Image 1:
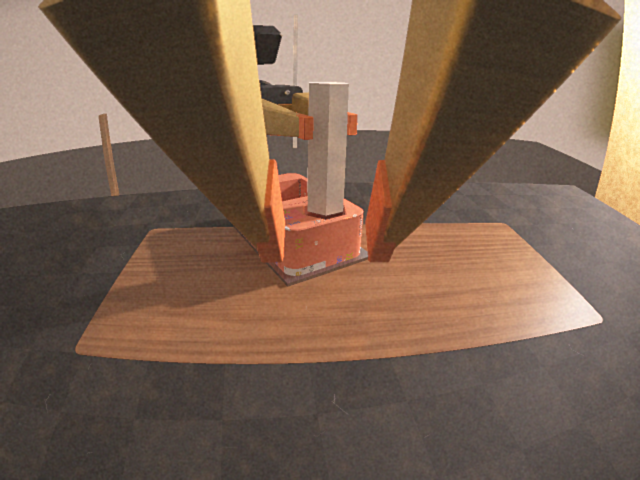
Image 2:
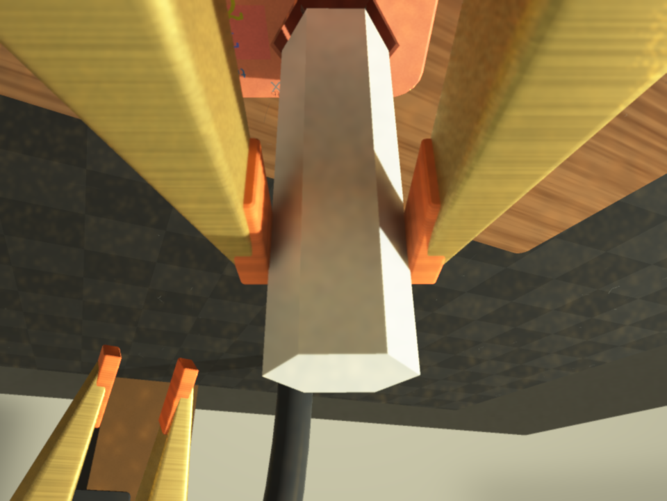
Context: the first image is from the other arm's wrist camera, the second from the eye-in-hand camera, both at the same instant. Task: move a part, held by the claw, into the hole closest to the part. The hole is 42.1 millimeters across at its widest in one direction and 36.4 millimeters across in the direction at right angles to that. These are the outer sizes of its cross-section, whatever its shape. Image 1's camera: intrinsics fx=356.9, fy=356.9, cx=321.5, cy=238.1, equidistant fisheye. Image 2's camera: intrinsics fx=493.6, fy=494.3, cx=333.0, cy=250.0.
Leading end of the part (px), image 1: [324, 207]
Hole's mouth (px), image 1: [324, 209]
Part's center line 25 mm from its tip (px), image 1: [325, 181]
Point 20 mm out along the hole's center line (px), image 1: [325, 188]
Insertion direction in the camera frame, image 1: [-0.02, 0.88, 0.47]
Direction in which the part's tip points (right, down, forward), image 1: [-0.02, 0.89, 0.46]
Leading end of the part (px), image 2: [335, 51]
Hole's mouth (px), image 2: [334, 45]
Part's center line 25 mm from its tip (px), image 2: [336, 104]
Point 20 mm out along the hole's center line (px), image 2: [335, 87]
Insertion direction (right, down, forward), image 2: [-0.01, -0.87, 0.49]
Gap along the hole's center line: 2.3 mm
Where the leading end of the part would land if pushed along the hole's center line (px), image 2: [335, 46]
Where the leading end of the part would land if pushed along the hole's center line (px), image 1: [324, 209]
